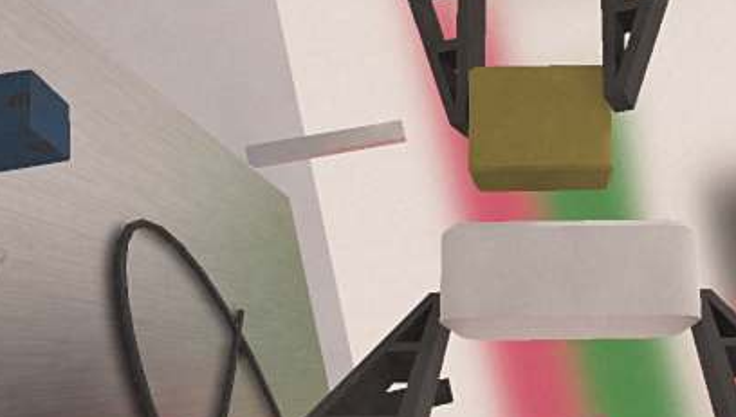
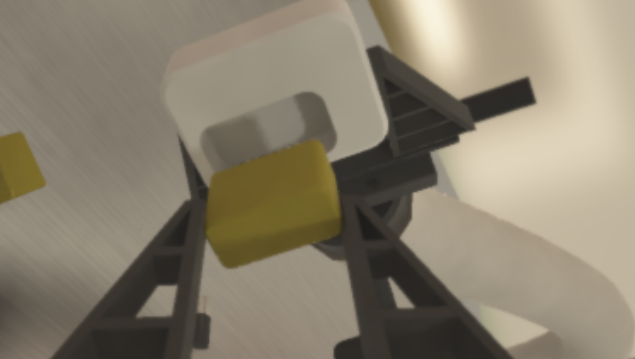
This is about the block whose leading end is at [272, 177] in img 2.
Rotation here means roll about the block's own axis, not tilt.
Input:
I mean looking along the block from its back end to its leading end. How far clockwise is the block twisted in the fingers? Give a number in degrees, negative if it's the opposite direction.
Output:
-20

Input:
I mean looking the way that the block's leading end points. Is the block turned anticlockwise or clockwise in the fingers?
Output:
Anticlockwise

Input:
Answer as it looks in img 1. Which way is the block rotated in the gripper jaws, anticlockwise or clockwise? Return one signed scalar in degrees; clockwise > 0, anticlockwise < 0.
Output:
20
